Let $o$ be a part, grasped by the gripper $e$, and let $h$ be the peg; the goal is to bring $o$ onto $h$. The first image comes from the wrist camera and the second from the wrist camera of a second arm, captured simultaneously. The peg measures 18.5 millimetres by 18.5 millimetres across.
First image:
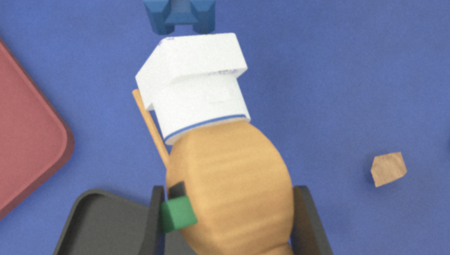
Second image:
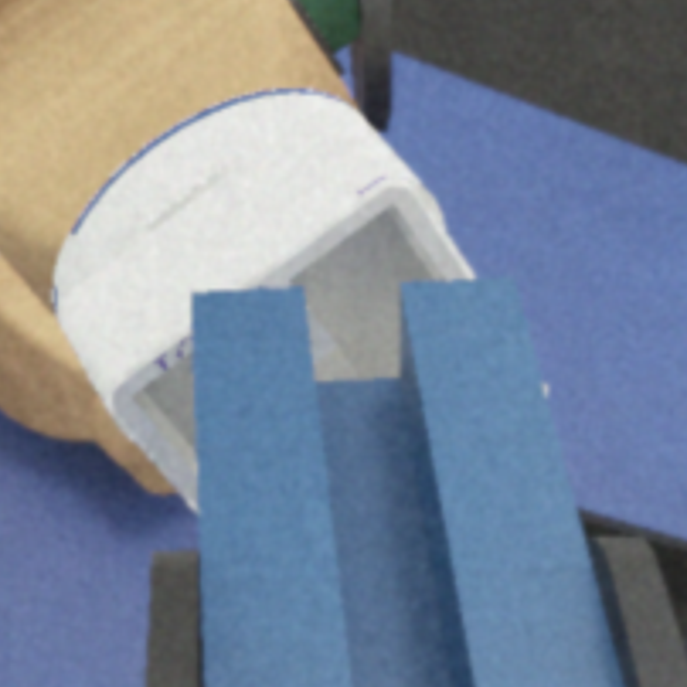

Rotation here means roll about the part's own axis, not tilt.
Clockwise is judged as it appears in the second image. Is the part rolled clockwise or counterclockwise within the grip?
counterclockwise

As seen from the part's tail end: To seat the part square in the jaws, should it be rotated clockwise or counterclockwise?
counterclockwise

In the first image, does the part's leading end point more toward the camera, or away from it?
away
